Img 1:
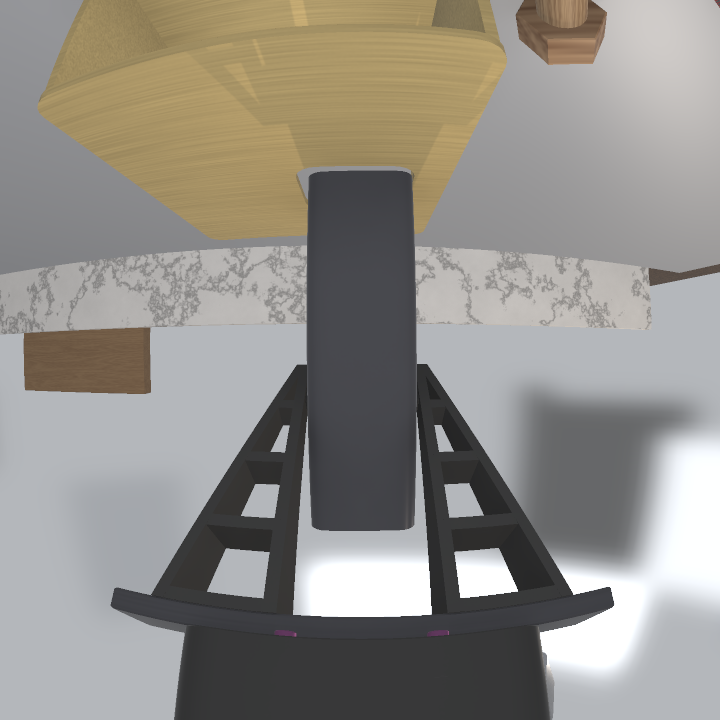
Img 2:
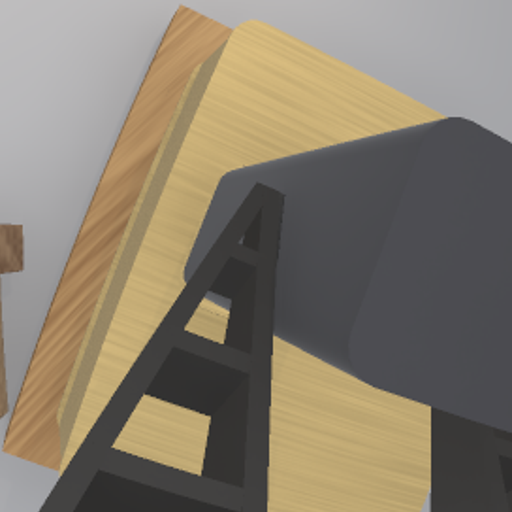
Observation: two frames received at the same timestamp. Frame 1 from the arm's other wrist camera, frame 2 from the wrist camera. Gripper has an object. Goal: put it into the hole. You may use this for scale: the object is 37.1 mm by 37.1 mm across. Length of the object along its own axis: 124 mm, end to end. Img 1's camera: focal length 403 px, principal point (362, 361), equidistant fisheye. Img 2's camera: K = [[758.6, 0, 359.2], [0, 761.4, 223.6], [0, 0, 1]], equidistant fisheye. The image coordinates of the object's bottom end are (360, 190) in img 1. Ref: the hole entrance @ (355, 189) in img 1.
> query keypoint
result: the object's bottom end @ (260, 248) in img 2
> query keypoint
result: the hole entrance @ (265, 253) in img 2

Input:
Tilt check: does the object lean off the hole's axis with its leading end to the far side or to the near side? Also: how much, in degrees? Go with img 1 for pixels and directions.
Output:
0°
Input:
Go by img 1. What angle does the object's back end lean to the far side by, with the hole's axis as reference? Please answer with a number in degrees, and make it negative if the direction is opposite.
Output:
0
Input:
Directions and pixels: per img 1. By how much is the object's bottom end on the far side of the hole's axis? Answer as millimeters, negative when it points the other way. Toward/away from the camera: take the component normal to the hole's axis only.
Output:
1
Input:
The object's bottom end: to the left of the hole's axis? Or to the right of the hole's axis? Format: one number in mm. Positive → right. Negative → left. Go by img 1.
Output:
2
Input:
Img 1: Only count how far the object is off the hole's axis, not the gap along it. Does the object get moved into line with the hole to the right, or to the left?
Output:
left
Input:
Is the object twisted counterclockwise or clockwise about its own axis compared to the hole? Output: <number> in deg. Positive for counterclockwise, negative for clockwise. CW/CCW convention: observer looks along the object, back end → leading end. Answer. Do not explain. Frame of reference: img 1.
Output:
0
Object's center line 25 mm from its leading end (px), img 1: (361, 251)
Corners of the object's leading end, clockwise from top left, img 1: (306, 172), (414, 171), (403, 207), (317, 208)
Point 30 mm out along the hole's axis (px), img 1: (355, 263)
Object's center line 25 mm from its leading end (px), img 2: (286, 252)
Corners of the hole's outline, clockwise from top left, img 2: (226, 156), (354, 213), (303, 346), (170, 296)
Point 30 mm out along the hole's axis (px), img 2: (297, 259)
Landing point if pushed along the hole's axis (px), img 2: (260, 248)
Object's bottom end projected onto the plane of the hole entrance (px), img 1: (360, 190)
